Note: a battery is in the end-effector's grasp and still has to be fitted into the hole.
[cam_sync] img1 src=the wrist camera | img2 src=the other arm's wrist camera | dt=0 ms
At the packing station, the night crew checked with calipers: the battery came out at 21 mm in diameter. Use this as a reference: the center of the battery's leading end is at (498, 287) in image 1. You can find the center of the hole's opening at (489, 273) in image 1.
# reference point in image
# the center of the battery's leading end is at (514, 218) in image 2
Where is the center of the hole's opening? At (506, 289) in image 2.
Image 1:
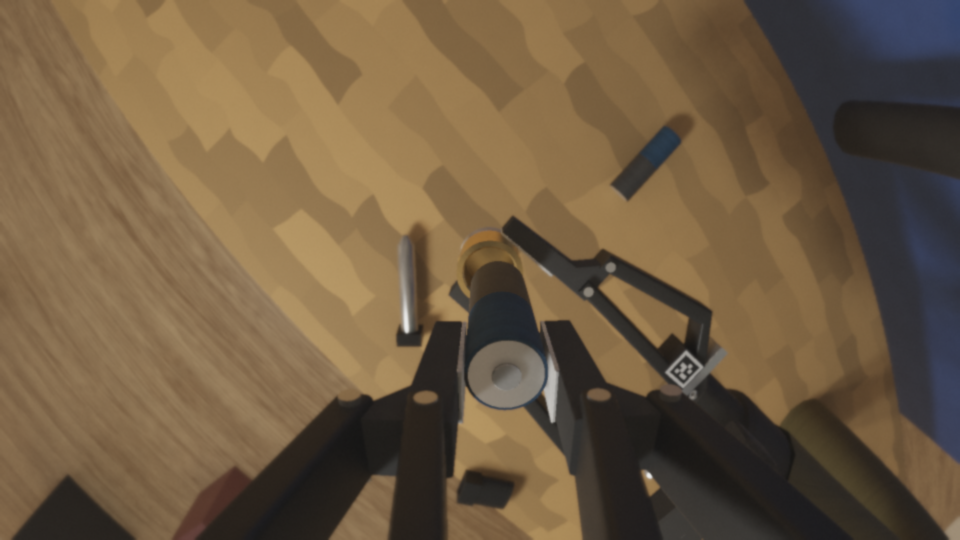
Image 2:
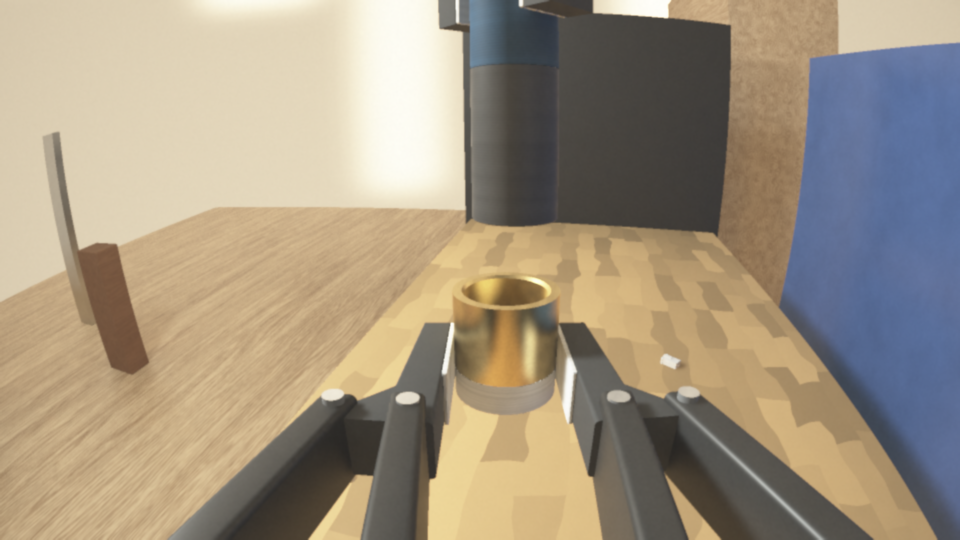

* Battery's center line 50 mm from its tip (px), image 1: (503, 341)
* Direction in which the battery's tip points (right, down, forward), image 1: [0.01, -0.28, 0.96]
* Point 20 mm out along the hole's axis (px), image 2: (506, 213)
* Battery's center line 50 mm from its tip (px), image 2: (514, 14)
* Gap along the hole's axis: 19.2 mm
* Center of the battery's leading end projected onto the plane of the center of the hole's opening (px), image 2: (514, 291)
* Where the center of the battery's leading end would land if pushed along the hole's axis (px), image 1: (496, 273)
